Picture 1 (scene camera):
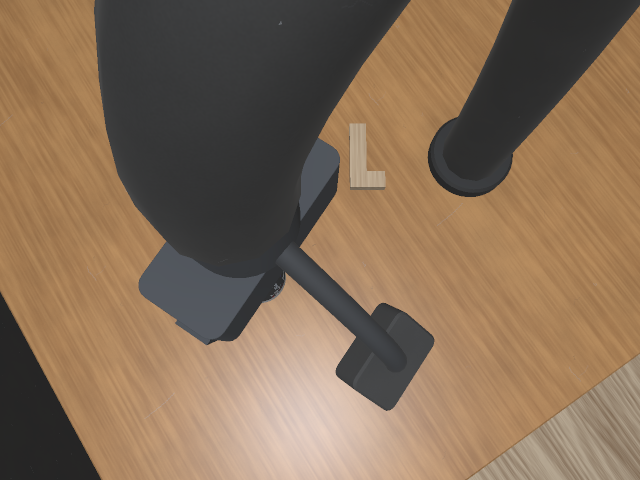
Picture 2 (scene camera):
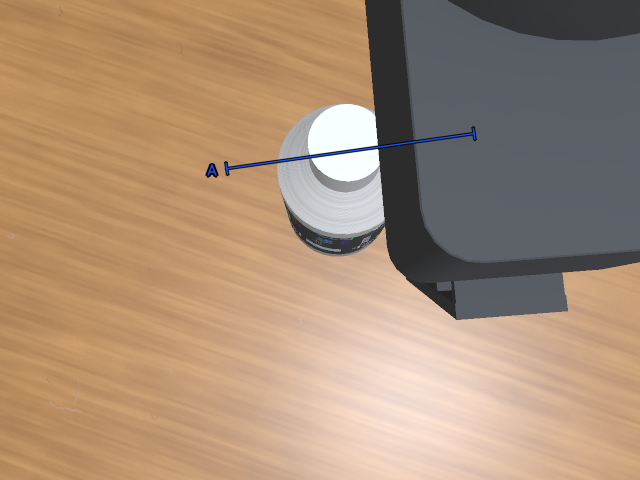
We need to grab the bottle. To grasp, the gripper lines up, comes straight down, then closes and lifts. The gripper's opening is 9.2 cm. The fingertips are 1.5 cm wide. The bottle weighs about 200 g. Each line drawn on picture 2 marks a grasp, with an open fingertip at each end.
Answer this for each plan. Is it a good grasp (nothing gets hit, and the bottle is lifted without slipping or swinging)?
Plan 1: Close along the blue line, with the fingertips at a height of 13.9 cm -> Yes.
